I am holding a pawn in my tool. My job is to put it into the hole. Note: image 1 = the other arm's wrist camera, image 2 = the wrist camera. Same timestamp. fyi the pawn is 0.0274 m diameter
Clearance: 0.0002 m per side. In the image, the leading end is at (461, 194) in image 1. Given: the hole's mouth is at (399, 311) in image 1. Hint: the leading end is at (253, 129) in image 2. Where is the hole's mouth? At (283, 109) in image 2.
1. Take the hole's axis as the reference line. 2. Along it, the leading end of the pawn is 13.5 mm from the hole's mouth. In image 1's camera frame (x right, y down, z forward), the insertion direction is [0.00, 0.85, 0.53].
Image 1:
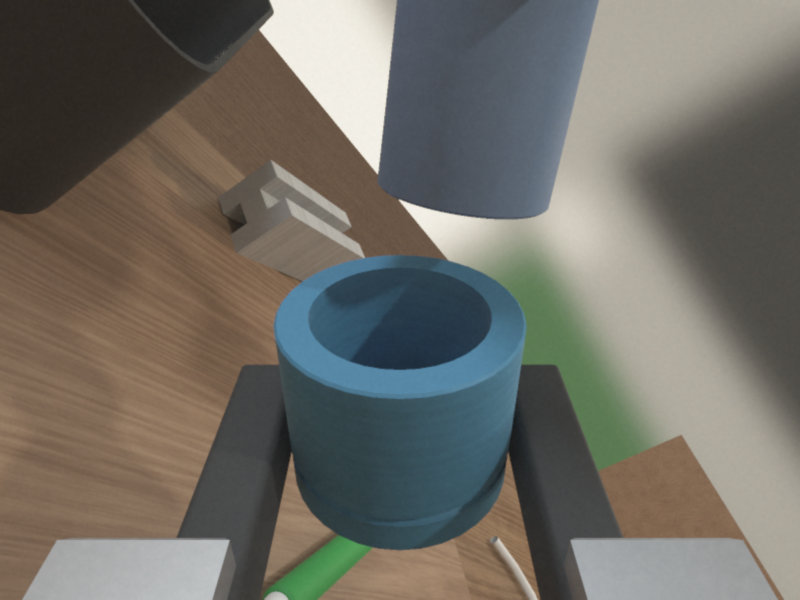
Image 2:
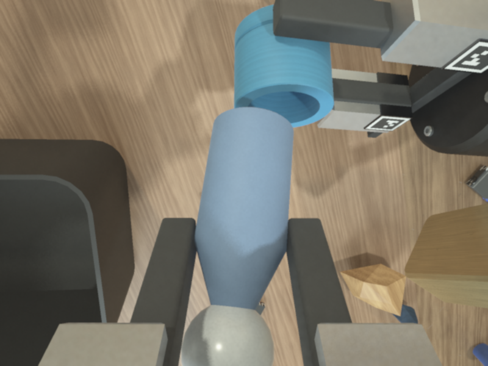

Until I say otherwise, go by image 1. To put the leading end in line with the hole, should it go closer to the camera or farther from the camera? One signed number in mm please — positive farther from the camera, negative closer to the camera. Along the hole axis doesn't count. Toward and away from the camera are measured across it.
-14
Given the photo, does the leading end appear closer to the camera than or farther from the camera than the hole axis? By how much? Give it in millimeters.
14 mm farther
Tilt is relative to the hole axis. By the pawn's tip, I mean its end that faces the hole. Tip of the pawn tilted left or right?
Left
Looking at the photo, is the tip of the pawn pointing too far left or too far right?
It's pointing too far left.
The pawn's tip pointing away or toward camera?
toward
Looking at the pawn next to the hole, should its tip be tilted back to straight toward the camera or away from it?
Its tip should be tilted back away from the camera.
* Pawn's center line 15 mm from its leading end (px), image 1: (479, 95)
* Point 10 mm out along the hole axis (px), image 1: (399, 253)
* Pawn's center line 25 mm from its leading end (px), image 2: (245, 198)
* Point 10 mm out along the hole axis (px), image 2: (283, 133)
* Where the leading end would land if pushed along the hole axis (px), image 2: (253, 93)
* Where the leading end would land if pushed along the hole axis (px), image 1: (457, 268)
